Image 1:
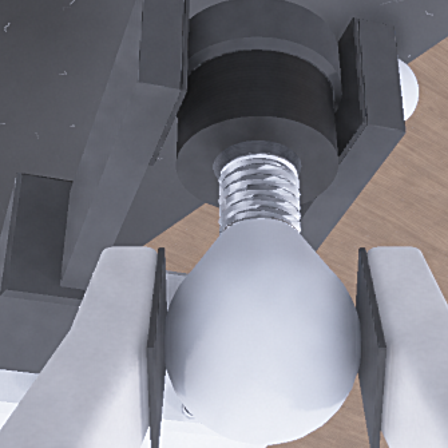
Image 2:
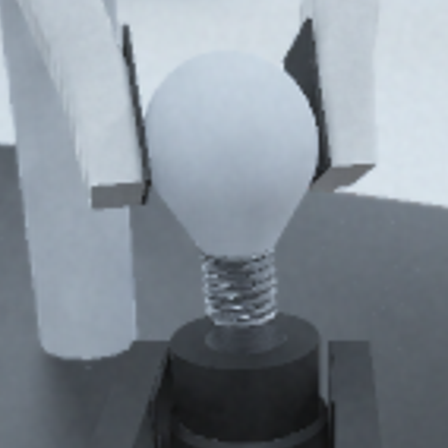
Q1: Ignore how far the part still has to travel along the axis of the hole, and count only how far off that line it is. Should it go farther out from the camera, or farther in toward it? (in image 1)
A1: Farther out from the camera, 2.4 mm.
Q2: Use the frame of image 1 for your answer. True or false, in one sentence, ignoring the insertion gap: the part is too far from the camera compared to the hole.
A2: False, it is not too far from the camera.
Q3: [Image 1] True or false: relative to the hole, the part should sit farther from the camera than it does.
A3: True
